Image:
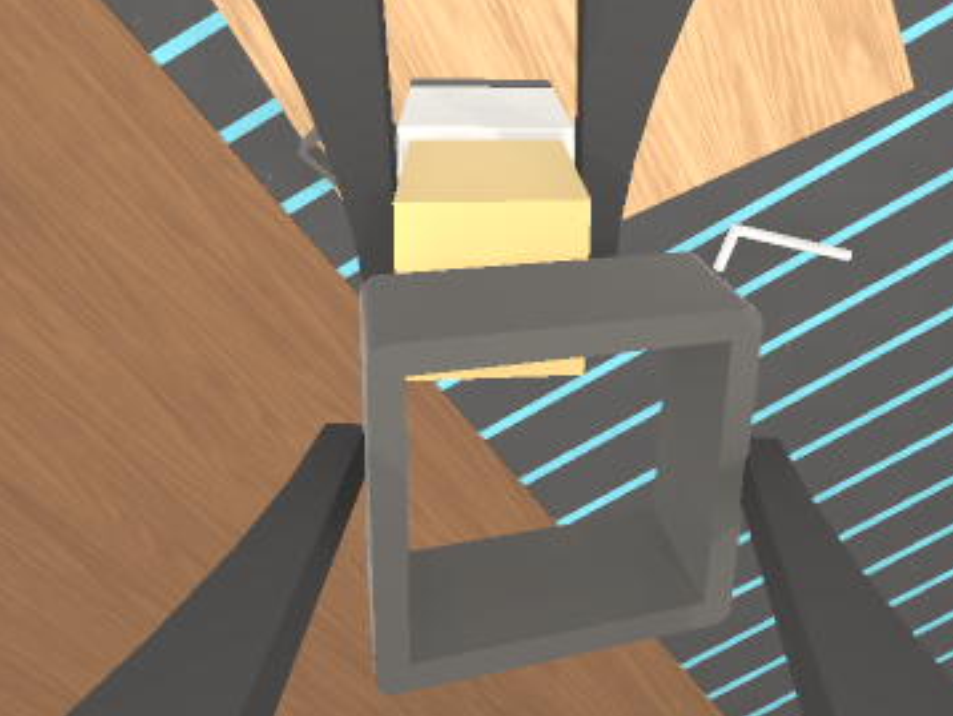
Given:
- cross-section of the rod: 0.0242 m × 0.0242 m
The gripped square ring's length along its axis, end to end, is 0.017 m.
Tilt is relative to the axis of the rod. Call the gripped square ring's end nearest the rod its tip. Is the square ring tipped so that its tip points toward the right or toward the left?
Its tip points toward the left.

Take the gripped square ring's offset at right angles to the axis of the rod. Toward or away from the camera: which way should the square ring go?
Toward the camera

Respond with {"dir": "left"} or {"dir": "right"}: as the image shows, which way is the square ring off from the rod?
{"dir": "right"}

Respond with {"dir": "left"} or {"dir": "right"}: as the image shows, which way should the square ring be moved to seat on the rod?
{"dir": "left"}
